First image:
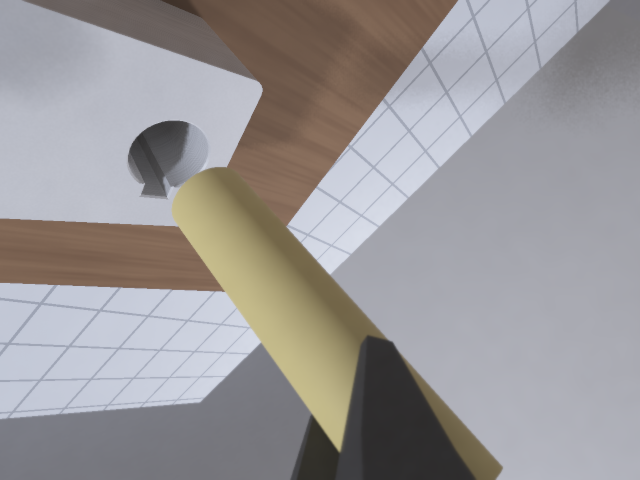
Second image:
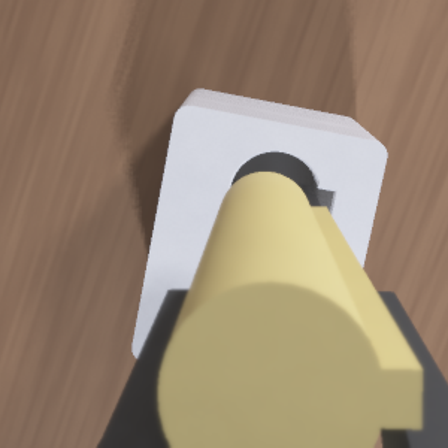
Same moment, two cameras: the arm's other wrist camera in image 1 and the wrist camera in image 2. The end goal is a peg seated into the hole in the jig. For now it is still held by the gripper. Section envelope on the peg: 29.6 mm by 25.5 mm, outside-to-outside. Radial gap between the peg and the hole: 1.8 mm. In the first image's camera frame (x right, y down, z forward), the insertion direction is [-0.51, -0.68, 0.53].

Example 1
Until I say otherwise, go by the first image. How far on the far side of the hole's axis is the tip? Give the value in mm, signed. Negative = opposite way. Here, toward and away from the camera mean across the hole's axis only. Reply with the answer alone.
-2

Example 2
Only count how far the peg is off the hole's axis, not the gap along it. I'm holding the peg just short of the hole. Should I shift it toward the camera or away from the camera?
I should shift it away from the camera.

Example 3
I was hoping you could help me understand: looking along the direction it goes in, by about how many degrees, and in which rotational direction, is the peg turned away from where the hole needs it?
10.4° counterclockwise

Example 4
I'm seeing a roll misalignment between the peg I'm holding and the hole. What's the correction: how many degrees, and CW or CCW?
10.4° CW

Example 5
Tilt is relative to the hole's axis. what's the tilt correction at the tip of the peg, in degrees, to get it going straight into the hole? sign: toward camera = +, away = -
-2.0°

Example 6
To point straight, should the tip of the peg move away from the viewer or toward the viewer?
away

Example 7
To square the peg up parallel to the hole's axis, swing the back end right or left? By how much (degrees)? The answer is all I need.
6.3° left

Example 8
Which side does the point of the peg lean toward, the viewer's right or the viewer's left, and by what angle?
The viewer's left, 6.3°

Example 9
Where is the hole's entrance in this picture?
(170,156)

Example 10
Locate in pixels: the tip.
(209,199)

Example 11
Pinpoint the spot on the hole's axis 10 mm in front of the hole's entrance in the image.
(180,173)

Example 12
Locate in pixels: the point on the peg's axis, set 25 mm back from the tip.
(249,250)

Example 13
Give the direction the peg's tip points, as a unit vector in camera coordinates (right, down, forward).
[-0.60, -0.64, 0.48]

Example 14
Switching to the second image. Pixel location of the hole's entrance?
(274,196)

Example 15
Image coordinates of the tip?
(265,217)

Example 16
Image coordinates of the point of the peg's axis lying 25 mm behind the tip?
(265,237)

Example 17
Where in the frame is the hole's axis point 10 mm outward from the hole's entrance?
(276,205)

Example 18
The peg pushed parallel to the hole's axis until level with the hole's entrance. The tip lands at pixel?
(261,190)

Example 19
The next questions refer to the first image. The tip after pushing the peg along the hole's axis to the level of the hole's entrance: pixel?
(178,147)

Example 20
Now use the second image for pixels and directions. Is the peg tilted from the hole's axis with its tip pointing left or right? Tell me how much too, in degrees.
1.7° right

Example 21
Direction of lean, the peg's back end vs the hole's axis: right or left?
left

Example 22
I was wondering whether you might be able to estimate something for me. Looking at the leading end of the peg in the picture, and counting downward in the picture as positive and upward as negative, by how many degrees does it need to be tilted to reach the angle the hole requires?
-6.3°

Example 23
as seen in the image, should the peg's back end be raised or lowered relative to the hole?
it should be lowered.

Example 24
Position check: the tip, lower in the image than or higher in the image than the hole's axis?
higher

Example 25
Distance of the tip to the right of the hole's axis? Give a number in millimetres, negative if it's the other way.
-4

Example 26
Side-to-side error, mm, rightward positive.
-4 mm
